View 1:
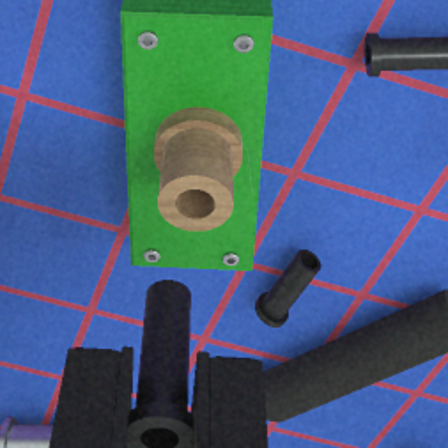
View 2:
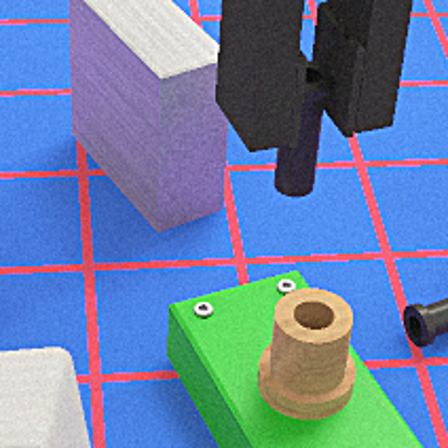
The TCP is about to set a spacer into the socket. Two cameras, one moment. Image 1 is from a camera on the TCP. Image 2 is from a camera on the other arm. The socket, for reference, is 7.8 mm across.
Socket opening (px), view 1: (195, 204)
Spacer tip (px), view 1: (168, 295)
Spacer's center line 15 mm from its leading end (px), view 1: (163, 382)
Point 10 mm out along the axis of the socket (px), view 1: (193, 243)
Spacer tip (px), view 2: (293, 185)
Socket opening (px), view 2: (314, 315)
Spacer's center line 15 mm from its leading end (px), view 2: (301, 114)
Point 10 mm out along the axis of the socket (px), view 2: (318, 275)
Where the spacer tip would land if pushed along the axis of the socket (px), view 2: (282, 296)
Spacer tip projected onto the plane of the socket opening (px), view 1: (178, 177)

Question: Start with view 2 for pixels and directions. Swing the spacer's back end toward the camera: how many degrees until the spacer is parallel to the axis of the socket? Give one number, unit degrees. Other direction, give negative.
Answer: 1

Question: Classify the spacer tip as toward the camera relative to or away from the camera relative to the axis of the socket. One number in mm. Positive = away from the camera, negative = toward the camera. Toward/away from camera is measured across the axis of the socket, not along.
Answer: 4.1

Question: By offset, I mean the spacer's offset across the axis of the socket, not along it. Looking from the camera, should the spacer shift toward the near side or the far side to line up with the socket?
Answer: Near side

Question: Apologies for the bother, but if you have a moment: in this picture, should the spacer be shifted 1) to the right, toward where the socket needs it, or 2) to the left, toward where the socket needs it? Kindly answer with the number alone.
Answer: 1

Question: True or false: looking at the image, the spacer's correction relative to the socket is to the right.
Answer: True
